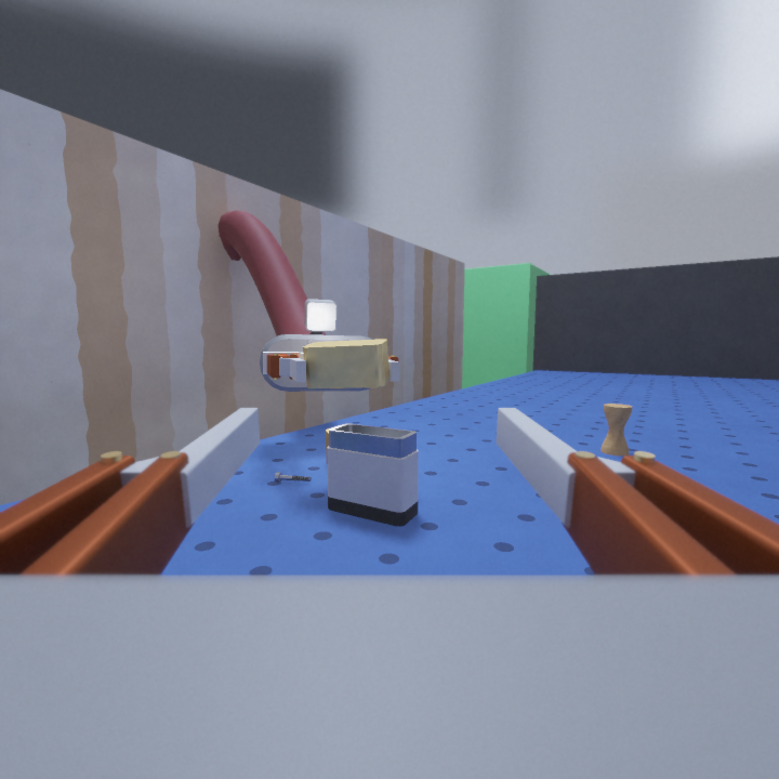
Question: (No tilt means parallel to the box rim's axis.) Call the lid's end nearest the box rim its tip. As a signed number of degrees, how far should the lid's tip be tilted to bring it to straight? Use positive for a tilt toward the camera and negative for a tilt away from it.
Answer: +7°
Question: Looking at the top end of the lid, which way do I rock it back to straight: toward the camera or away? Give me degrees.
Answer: Away from the camera, 7°
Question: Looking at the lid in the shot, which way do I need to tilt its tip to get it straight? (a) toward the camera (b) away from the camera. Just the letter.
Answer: a
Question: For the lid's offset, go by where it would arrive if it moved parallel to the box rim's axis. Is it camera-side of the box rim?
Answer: No.
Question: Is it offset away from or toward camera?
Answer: Away
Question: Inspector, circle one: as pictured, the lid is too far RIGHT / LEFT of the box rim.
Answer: Left
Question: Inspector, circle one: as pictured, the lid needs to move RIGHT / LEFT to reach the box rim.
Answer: Right
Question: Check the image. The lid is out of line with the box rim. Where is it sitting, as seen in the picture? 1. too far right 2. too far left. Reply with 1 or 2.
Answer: 2
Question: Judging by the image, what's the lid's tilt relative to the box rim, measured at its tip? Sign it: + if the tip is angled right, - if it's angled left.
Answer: 4°
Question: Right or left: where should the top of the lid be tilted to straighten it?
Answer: right
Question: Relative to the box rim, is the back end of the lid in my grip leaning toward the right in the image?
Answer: No
